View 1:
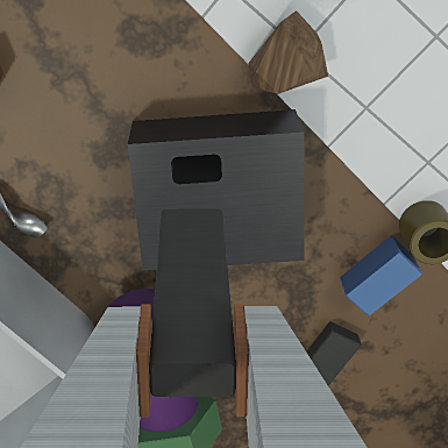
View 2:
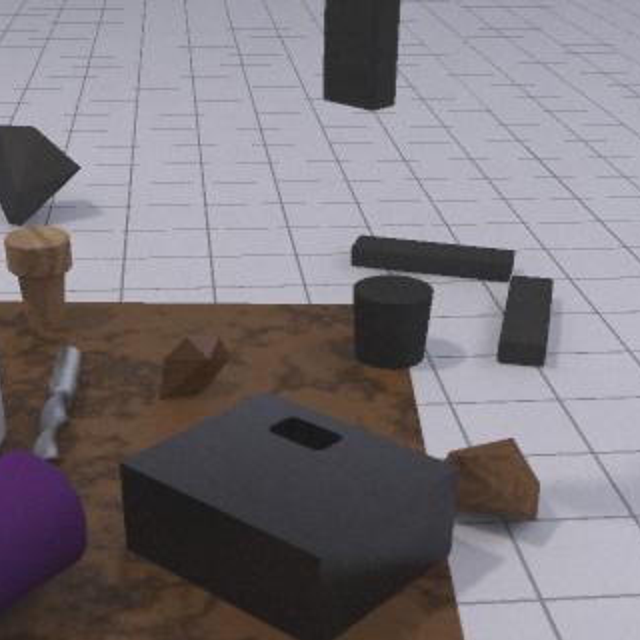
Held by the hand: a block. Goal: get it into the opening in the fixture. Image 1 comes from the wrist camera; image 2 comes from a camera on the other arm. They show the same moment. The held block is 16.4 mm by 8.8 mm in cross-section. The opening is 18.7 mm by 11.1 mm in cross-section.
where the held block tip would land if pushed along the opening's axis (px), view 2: [346, 409]
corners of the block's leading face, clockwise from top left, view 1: [162, 210], [221, 209], [220, 235], [163, 236]
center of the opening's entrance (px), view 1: [196, 169]
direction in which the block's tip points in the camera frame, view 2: [-0.01, 0.84, 0.54]
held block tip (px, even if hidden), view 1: [192, 223]
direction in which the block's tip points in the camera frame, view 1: [0.01, -0.47, 0.88]
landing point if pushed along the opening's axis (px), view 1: [191, 123]
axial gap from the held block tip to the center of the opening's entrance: 79 mm
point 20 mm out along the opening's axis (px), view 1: [197, 191]
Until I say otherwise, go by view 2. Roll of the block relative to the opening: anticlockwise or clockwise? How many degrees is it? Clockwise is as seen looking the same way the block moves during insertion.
clockwise, 4°
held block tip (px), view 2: [358, 103]
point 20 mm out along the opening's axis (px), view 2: [306, 362]
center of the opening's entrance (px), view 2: [305, 433]
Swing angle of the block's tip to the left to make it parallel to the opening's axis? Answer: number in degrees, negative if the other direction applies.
0
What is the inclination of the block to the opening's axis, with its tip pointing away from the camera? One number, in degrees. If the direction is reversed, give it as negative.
0
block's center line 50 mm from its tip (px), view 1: [192, 333]
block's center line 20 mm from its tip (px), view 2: [362, 9]
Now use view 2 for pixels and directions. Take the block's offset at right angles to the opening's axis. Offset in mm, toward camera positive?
-14 mm
